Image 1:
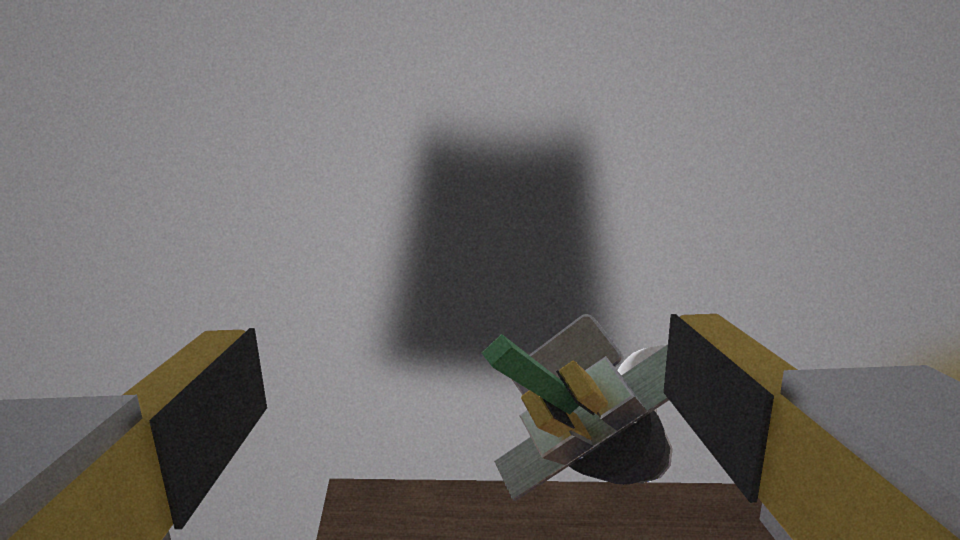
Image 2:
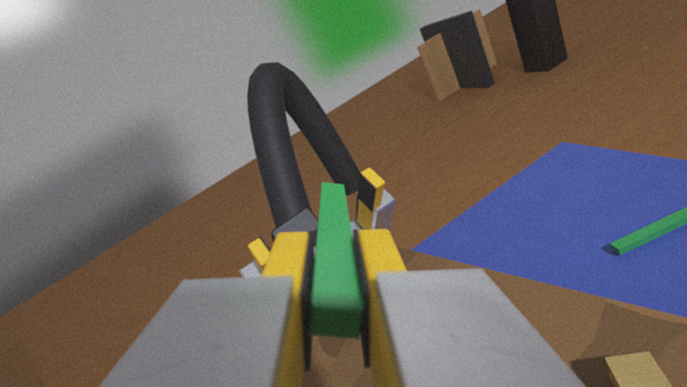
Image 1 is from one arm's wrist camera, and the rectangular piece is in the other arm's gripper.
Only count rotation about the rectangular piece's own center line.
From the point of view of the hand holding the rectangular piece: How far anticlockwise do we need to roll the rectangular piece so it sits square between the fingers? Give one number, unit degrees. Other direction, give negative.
+9
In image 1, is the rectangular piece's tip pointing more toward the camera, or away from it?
Toward
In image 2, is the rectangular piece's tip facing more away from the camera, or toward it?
Away
